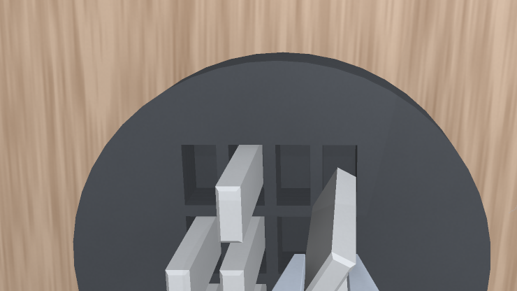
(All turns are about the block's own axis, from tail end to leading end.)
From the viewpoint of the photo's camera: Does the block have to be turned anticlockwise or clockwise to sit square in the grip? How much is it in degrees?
Anticlockwise, 29 degrees
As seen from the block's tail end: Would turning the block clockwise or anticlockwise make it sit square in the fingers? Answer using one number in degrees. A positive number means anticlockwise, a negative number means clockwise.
29
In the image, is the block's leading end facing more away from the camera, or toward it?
Away
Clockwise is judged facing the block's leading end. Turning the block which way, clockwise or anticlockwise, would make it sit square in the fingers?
Clockwise
